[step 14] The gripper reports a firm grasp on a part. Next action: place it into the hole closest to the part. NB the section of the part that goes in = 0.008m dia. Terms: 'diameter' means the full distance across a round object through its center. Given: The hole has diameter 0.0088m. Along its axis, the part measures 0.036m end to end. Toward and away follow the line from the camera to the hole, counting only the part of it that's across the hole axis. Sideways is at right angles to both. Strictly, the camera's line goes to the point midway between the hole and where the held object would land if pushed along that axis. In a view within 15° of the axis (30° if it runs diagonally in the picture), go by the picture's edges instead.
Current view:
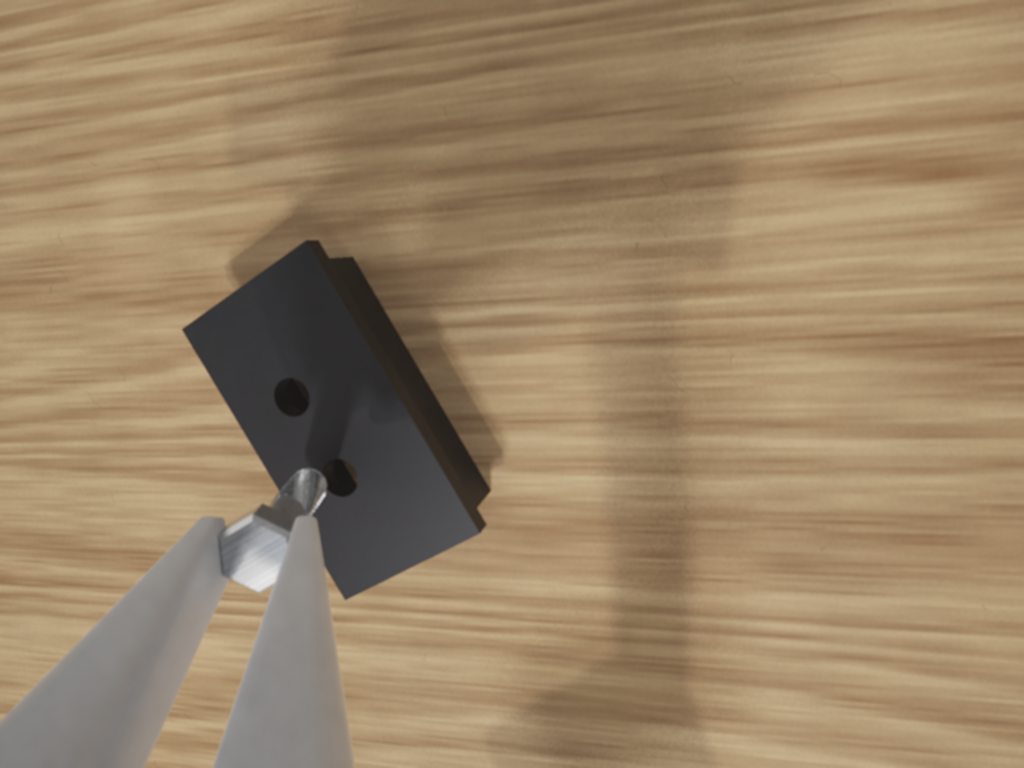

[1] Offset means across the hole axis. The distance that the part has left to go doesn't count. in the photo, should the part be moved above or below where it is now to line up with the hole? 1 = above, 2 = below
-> 2

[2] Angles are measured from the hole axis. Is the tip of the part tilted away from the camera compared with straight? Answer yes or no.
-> yes

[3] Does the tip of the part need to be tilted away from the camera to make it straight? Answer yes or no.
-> no

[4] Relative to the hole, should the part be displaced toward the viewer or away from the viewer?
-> Toward the viewer

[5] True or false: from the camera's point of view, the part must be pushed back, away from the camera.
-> False

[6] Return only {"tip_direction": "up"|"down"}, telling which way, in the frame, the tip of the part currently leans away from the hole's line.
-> {"tip_direction": "up"}

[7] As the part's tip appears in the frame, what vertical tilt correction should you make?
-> Tip tilted down
